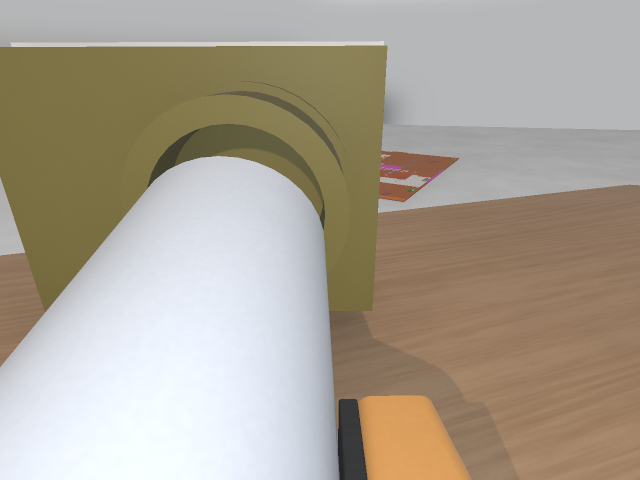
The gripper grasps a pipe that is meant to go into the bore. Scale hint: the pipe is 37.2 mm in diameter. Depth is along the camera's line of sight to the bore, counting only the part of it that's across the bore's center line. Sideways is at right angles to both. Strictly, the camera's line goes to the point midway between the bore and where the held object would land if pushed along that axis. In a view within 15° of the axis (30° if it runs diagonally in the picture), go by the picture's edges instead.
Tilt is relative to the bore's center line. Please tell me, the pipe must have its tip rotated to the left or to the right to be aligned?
To the right.
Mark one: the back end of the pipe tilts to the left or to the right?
right
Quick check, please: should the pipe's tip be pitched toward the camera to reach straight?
No
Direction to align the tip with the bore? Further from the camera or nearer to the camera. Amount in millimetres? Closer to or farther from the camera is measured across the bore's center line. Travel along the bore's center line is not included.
nearer, 3 mm
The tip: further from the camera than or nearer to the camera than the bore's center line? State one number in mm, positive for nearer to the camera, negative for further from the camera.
-3
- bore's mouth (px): [236, 215]
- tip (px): [231, 245]
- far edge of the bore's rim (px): [200, 282]
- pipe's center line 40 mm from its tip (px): [171, 440]
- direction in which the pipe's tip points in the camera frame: [-0.02, -0.53, 0.85]
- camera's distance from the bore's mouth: 8.4 cm
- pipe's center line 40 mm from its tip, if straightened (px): [154, 400]
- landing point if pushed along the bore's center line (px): [237, 233]
